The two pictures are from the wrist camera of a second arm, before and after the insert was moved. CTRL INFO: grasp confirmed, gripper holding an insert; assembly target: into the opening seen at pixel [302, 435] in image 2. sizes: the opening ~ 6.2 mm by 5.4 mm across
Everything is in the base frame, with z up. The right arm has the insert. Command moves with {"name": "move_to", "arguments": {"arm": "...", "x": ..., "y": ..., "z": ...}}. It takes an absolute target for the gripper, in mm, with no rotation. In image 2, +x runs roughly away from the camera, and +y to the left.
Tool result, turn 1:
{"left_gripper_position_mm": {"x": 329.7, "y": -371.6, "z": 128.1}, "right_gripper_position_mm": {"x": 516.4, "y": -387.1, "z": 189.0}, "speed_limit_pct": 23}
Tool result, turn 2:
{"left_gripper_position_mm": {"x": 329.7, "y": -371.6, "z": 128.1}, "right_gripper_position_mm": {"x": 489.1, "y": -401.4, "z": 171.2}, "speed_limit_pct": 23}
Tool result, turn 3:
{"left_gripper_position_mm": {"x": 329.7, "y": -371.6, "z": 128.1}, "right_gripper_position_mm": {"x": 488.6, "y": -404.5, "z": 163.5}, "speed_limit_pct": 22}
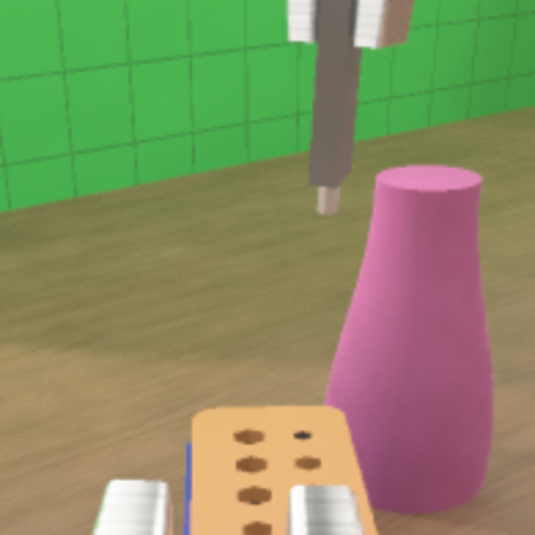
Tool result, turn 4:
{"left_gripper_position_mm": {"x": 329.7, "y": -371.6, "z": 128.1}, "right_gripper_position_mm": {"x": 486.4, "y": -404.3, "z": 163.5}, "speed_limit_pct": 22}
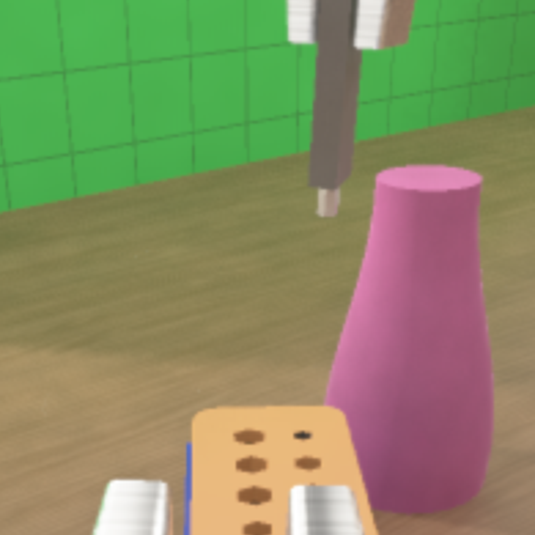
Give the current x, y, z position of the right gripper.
{"x": 486.4, "y": -404.3, "z": 163.5}
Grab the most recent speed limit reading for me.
22%
